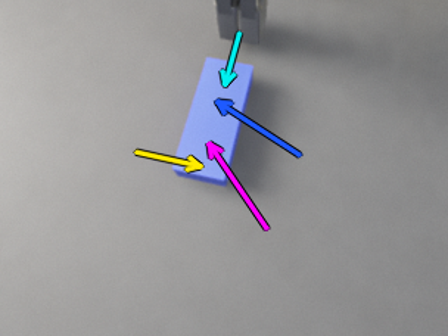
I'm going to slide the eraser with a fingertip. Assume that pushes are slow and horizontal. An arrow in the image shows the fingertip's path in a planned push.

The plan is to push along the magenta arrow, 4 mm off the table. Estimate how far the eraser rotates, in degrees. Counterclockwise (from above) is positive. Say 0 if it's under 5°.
-38
